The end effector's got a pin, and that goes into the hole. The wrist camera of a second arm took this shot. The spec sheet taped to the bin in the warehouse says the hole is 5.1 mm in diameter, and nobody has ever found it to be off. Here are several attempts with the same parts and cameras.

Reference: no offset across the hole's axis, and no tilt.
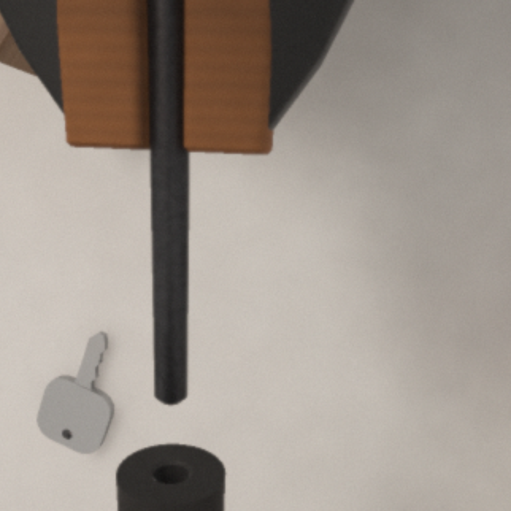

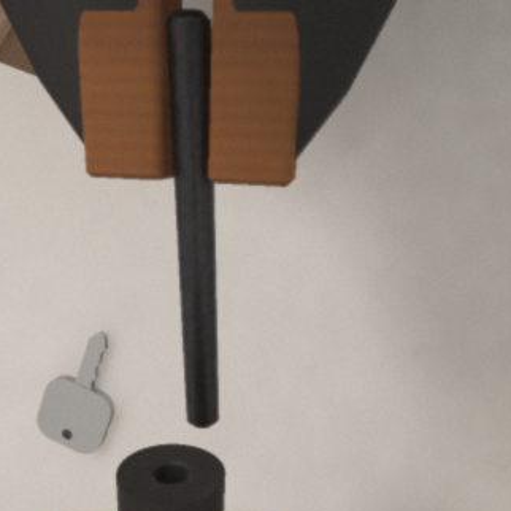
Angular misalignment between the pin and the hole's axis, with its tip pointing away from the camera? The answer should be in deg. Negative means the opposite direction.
2.4
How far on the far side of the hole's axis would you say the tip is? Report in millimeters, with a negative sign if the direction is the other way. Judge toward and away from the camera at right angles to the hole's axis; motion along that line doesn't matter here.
-1
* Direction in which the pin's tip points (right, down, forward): [0.01, 0.90, 0.44]

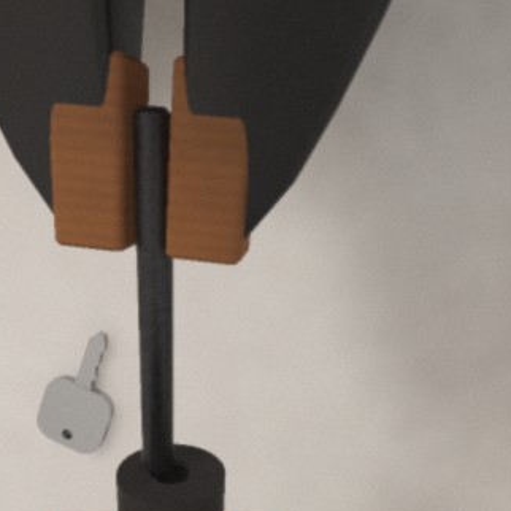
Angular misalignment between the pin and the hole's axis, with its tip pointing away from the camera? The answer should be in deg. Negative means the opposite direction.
0.0
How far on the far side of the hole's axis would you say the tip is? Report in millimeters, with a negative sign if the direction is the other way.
1
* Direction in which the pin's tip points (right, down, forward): [-0.04, 0.91, 0.40]

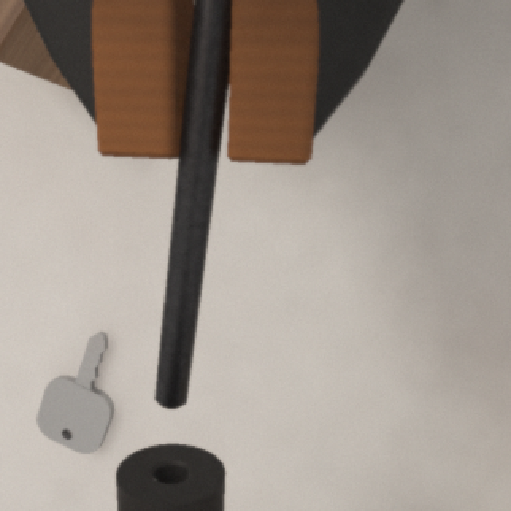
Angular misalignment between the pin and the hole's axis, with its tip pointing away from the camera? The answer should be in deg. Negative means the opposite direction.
1.9
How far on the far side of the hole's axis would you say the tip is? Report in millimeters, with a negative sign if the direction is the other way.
0
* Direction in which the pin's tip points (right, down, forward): [-0.15, 0.90, 0.42]

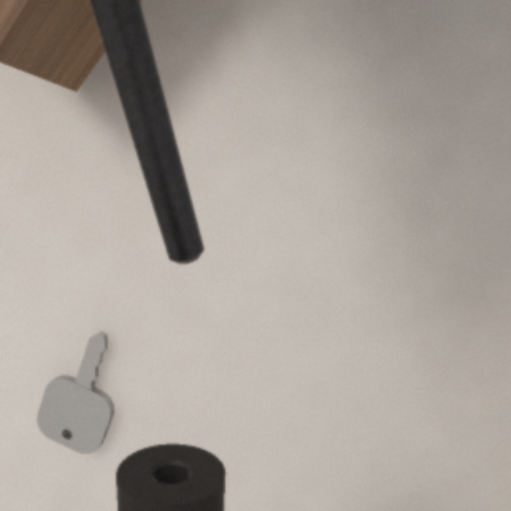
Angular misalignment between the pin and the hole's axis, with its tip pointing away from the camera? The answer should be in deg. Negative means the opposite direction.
11.0
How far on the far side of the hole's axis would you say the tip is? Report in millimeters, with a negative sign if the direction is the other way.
0
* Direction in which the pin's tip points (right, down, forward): [0.22, 0.79, 0.57]

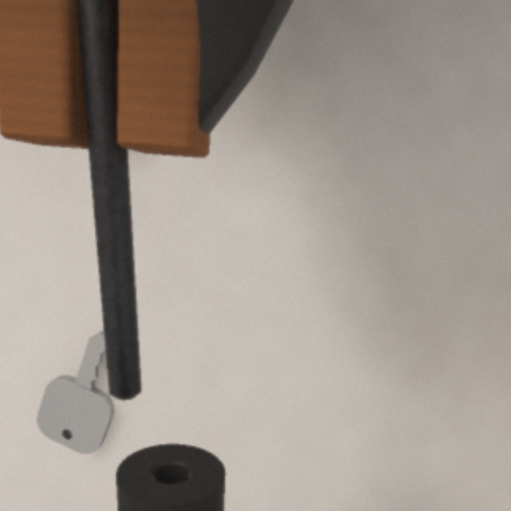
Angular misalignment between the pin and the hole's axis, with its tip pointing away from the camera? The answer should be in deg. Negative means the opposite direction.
-1.7
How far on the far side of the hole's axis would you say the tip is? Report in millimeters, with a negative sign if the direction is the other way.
2
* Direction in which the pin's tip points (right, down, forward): [-0.01, 0.93, 0.38]

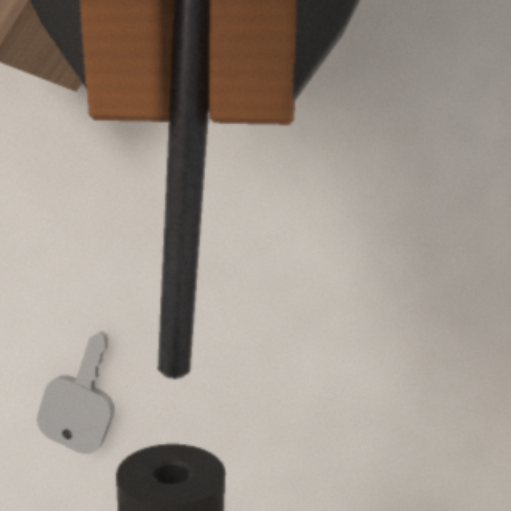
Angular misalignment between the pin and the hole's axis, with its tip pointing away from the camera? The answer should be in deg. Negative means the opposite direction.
-1.3
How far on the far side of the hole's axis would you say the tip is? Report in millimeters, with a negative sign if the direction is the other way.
1
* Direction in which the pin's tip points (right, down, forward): [-0.09, 0.92, 0.38]

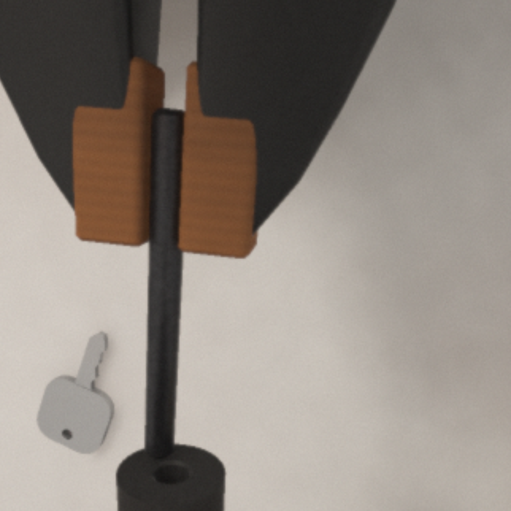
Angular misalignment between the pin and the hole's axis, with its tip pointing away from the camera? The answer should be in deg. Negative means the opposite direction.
0.5
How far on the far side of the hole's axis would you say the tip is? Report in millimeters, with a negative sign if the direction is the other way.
5
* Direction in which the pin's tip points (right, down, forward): [-0.08, 0.91, 0.41]
